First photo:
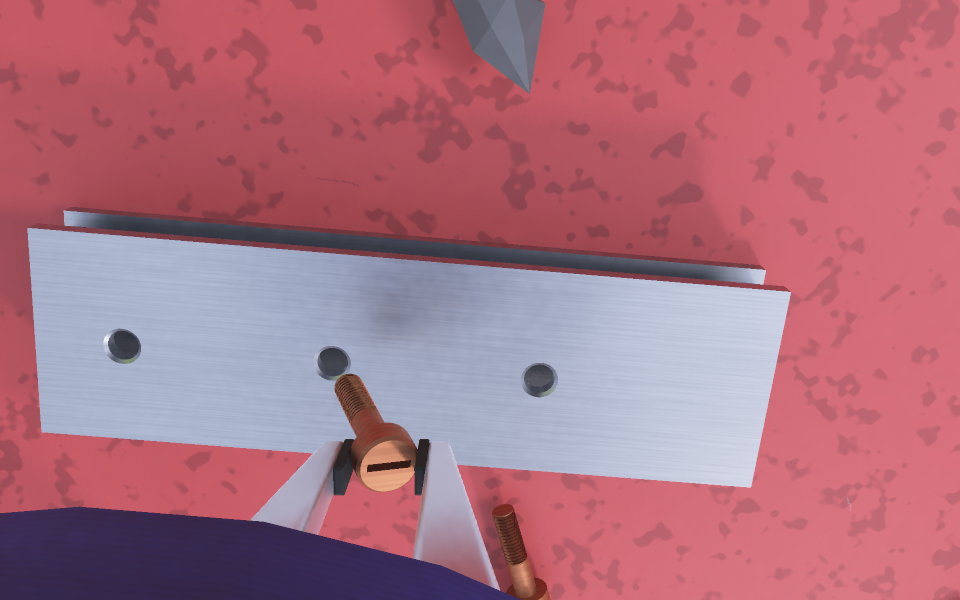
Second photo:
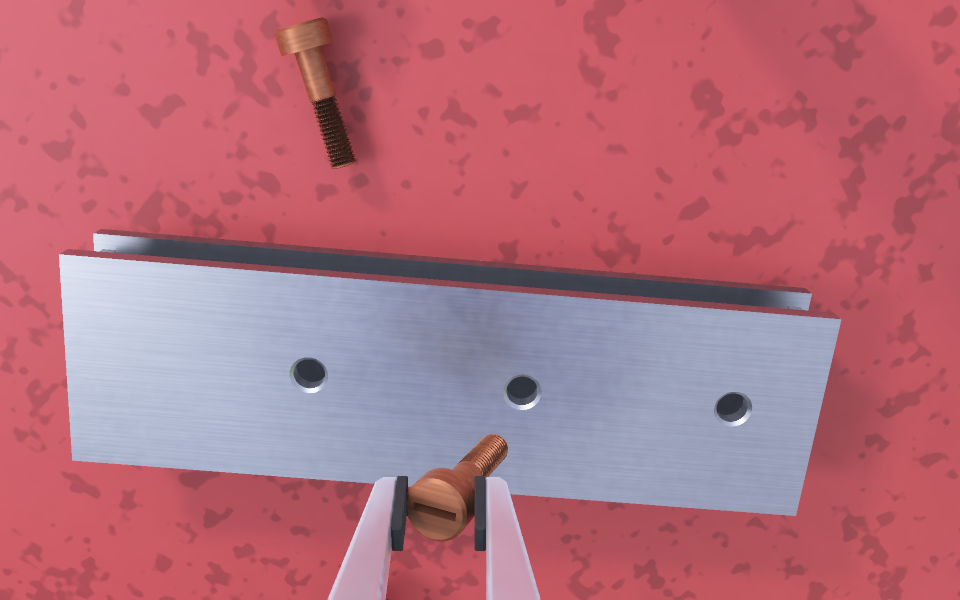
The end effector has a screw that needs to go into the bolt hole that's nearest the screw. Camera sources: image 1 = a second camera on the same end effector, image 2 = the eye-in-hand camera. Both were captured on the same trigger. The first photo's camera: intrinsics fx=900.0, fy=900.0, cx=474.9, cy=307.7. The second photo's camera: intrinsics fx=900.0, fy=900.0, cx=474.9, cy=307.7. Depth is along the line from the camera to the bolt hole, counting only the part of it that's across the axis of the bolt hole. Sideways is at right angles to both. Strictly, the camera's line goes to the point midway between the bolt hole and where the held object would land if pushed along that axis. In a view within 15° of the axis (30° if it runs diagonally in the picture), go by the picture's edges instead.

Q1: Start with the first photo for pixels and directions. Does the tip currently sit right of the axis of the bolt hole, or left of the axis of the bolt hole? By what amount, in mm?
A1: Right, 4.9 mm

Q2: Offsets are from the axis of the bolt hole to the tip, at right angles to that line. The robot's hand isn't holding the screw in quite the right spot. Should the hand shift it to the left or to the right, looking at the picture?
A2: It should shift it to the left.

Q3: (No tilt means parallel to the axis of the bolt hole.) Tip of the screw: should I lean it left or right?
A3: Right.

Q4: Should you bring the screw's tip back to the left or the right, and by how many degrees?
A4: The right, 21°

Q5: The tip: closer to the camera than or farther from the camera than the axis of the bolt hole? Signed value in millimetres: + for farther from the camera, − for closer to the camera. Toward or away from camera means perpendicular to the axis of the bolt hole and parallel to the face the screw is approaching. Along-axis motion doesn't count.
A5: -5.2

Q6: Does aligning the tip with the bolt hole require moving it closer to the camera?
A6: No
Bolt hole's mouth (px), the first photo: [332, 363]
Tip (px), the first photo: [348, 386]
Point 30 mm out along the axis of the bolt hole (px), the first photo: [308, 420]
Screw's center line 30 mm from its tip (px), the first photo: [388, 464]
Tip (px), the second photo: [494, 447]
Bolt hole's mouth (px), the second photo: [522, 392]
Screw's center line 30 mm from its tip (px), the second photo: [435, 509]
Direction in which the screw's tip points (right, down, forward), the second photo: [0.35, -0.21, 0.91]
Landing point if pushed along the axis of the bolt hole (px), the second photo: [492, 404]
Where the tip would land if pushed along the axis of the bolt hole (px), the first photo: [360, 350]

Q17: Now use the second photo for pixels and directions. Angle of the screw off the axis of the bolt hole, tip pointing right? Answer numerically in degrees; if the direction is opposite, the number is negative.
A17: +20

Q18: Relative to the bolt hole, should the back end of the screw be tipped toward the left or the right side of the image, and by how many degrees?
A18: Toward the right side, 20 degrees

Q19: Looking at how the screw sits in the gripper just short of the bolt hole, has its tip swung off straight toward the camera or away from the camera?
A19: Its tip has swung 8° away from the camera.

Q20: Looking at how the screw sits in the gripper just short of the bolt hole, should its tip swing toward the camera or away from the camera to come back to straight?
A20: Its tip should swing 8° toward the camera.

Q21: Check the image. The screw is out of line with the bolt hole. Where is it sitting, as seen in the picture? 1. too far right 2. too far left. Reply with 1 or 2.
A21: 2

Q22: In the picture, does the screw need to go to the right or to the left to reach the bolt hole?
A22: It needs to go to the right.
